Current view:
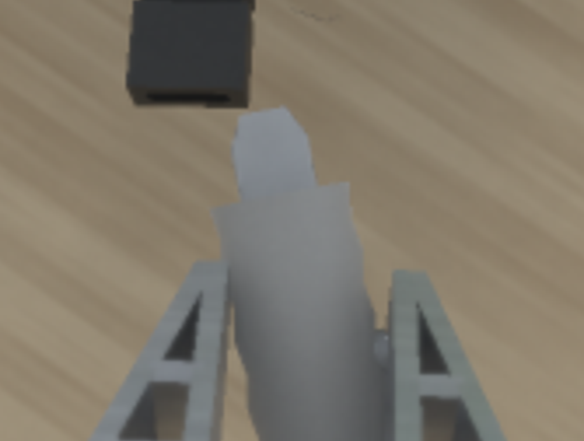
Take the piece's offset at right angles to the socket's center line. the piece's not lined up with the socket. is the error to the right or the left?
to the right
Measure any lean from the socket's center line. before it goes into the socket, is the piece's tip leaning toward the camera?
yes
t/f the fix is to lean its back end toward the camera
true
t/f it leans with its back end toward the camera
false
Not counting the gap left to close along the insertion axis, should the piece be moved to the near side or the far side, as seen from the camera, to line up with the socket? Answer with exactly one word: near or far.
far
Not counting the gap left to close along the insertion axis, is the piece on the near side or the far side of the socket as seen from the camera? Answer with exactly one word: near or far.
near
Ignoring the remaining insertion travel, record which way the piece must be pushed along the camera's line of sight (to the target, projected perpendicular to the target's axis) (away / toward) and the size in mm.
Away, 6.2 mm
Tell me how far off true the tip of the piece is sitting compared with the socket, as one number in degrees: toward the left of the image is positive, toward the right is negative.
15°
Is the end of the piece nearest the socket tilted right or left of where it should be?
left
